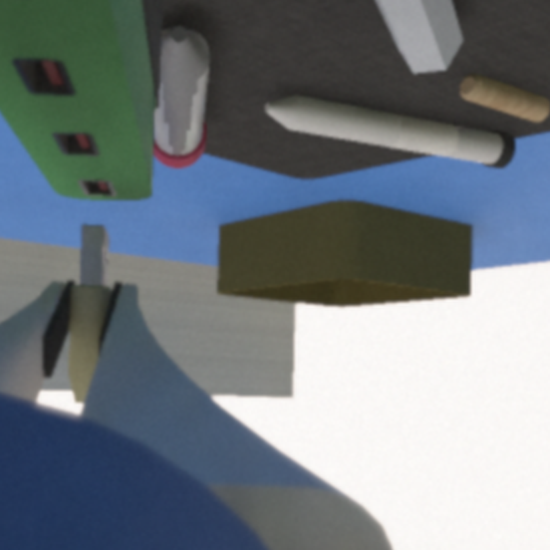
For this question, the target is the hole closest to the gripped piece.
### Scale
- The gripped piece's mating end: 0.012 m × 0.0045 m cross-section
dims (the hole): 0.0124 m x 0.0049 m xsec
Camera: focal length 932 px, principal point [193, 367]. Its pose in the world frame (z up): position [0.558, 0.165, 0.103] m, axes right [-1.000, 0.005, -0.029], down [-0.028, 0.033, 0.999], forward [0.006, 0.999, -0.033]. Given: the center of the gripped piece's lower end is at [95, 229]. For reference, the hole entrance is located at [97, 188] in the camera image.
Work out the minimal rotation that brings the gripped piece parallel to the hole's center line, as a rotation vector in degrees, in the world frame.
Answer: [0, 0, 0]

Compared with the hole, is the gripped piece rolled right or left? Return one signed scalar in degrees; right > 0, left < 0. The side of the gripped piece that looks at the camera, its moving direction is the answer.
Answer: 1
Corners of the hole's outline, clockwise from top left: [81, 180], [106, 181], [112, 195], [89, 194]
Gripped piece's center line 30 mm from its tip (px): [90, 379]
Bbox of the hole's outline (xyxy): [81, 180, 112, 195]
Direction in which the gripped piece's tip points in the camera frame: [0.03, -1.00, 0.03]
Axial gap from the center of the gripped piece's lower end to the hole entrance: 8.3 mm
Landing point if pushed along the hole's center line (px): [97, 188]
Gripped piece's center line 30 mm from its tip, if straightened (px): [91, 379]
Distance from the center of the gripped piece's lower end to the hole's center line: 0.3 mm
